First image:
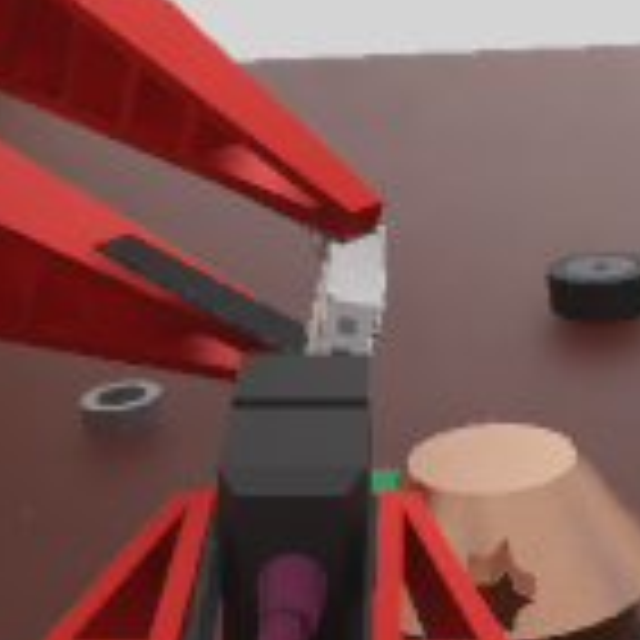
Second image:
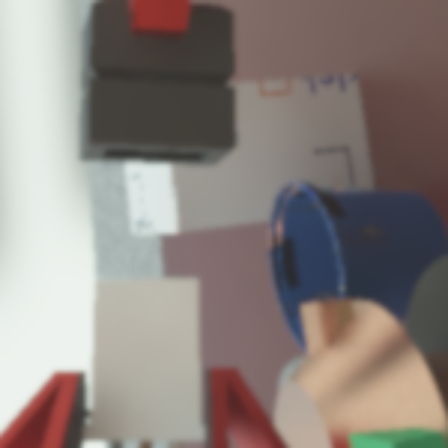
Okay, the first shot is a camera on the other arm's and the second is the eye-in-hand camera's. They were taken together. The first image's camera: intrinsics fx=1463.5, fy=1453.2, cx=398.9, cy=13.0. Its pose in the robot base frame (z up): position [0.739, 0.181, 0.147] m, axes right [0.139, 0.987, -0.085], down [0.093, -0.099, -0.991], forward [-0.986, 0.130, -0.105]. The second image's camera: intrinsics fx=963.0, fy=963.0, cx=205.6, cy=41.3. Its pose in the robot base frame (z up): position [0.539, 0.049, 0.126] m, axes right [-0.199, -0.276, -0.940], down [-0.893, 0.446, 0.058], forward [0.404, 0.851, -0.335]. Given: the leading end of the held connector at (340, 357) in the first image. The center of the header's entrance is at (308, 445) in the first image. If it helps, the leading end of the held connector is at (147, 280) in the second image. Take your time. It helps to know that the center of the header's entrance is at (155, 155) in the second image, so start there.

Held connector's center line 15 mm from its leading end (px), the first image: (344, 301)
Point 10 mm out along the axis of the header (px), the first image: (313, 398)
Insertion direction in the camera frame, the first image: [0.00, 0.26, -0.97]
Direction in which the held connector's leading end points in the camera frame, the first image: [0.00, 0.26, -0.97]
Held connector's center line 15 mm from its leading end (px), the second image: (146, 384)
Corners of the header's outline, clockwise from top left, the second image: (106, 148), (211, 152), (201, 162), (100, 158)
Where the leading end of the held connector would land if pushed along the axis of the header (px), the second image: (149, 159)
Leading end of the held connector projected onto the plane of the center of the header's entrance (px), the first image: (333, 440)

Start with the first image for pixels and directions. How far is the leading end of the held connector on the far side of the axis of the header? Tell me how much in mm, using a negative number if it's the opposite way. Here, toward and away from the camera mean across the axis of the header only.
-0.8

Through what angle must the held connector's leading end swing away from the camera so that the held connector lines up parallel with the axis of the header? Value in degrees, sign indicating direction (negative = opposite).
0

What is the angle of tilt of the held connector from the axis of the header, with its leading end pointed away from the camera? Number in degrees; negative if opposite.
0

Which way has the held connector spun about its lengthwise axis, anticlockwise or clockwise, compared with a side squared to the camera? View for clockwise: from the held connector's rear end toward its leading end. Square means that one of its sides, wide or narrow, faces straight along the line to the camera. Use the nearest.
Anticlockwise

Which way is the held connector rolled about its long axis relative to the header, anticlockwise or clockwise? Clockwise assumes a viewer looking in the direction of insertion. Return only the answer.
Anticlockwise

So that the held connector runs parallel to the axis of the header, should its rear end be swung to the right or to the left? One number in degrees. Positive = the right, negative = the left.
0

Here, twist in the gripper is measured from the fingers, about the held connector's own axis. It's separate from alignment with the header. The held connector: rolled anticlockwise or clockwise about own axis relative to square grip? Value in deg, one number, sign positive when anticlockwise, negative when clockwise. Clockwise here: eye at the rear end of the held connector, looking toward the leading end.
0
